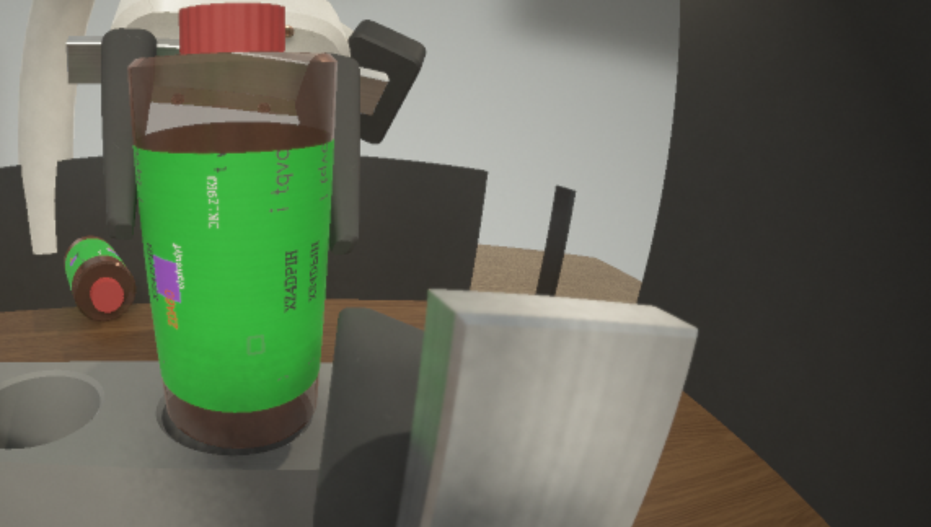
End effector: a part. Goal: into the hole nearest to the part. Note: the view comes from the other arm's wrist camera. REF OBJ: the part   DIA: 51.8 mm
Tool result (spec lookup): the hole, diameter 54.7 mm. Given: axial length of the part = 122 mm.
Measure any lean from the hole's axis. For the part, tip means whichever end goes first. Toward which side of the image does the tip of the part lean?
Right
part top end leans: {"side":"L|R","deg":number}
{"side":"L","deg":1.9}
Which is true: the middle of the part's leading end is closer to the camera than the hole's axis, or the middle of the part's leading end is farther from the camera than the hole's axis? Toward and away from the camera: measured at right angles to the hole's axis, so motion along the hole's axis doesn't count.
closer
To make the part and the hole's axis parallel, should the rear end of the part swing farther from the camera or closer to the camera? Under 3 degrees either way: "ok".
farther
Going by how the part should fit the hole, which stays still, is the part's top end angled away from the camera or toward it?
The top end is angled 8.1 degrees toward the camera.
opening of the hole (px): (234,407)
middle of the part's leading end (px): (241,399)
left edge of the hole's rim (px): (161,407)
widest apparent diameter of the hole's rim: 147 px
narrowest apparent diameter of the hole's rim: 79 px
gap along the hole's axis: 9.9 mm
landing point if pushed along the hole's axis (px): (241,423)
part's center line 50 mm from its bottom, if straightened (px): (242,256)
